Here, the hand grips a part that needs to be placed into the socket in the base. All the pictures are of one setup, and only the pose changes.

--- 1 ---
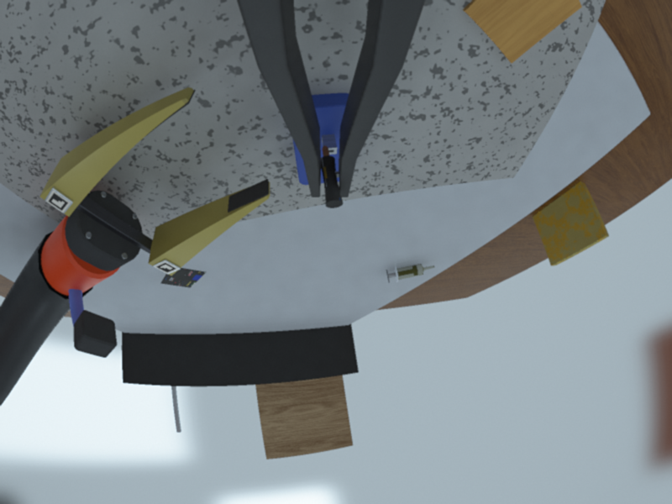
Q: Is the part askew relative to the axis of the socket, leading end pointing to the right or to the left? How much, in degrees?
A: 0°
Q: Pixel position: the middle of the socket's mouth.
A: (330, 151)
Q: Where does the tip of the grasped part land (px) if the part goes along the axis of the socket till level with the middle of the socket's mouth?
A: (324, 144)
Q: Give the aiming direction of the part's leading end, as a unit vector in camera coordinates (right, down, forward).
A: [-0.14, -0.91, 0.38]

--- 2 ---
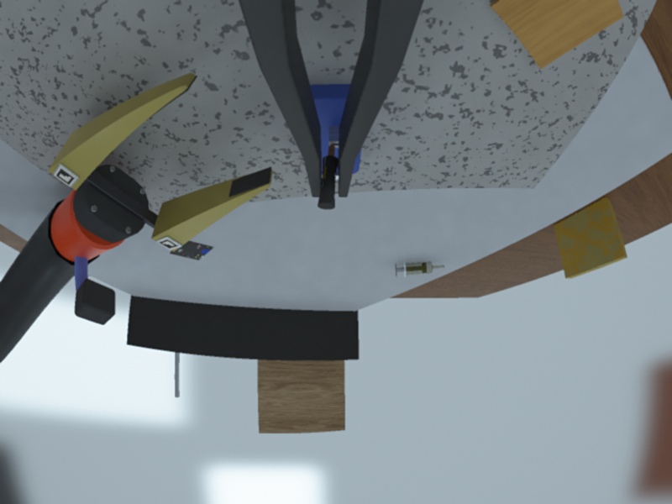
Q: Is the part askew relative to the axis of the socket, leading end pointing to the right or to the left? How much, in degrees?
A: right, 4°
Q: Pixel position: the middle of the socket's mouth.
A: (336, 144)
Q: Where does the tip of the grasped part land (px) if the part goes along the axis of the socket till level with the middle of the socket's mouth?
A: (332, 144)
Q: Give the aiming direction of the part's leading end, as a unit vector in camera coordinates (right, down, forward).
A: [0.07, -0.94, 0.33]

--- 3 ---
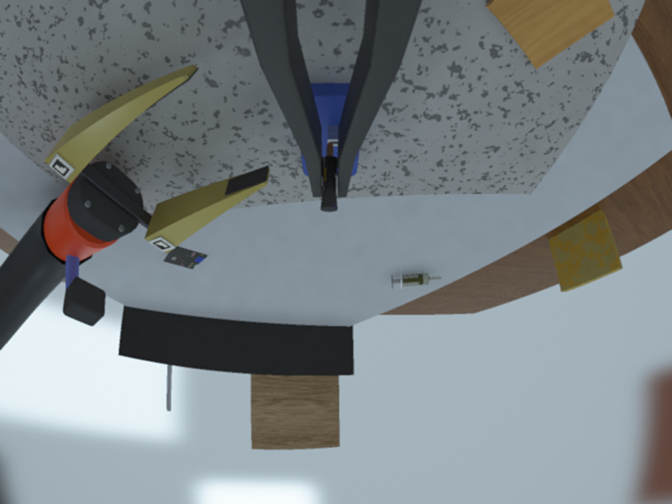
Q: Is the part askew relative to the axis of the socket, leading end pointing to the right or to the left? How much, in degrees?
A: right, 1°
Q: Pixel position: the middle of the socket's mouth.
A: (334, 142)
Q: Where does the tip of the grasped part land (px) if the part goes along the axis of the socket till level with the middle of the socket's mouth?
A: (330, 140)
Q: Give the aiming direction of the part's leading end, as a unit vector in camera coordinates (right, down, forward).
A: [0.00, -0.98, 0.20]

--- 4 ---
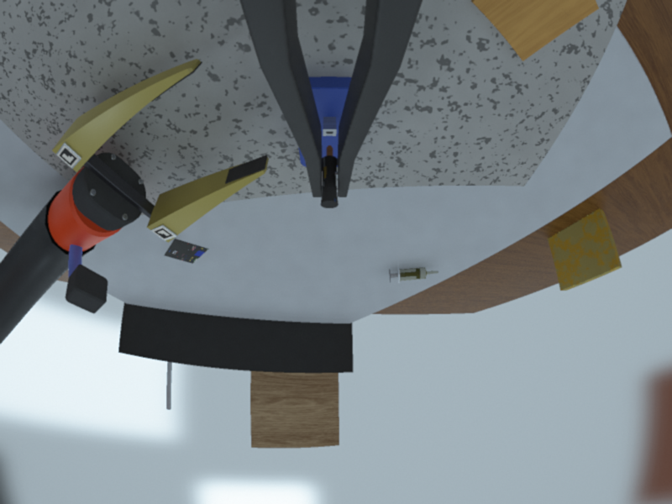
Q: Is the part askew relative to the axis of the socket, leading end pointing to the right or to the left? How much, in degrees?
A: 0°
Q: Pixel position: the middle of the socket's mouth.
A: (329, 132)
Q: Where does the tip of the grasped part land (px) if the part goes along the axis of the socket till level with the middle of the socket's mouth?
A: (329, 132)
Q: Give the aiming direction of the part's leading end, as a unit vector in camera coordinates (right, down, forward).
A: [-0.01, -0.92, 0.38]

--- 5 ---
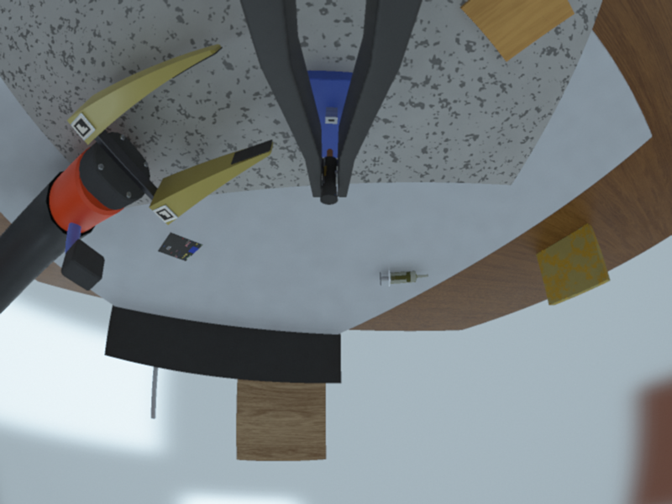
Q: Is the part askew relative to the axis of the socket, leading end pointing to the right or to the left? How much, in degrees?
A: 0°
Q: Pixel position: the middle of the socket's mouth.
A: (331, 120)
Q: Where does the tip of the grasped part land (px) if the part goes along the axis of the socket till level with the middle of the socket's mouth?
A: (330, 119)
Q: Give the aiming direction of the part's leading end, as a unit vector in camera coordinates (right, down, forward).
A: [0.00, -0.86, 0.52]

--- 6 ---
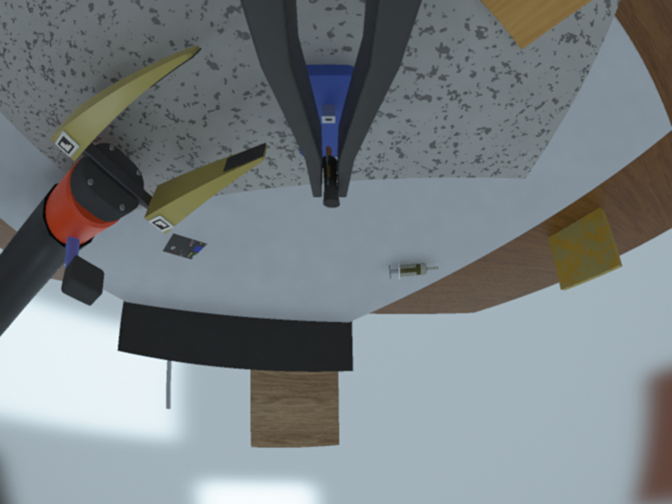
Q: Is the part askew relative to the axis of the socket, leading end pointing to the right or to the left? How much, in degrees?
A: left, 2°
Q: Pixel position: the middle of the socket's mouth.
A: (328, 119)
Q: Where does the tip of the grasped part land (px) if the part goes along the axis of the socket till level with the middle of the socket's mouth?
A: (328, 127)
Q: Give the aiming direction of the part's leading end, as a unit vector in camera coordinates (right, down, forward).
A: [-0.05, -0.91, 0.41]
